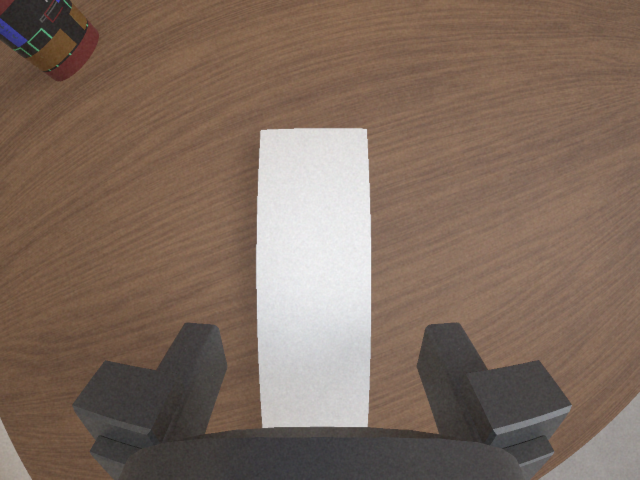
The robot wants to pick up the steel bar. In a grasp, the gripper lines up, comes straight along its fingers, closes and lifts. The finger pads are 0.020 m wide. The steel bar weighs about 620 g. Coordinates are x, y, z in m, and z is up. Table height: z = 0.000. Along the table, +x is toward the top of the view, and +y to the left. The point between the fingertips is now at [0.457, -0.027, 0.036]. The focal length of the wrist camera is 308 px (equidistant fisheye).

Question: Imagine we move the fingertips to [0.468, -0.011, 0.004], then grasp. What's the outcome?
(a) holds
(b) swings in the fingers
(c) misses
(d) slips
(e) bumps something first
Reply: e

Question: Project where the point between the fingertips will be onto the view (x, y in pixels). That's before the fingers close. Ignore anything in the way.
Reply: [282, 302]

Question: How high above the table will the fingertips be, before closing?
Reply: 0.004 m

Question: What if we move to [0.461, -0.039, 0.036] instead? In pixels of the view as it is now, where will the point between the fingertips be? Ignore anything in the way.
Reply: [358, 339]

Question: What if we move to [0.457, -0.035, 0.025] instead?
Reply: [342, 342]

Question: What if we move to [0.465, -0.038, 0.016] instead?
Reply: [350, 315]
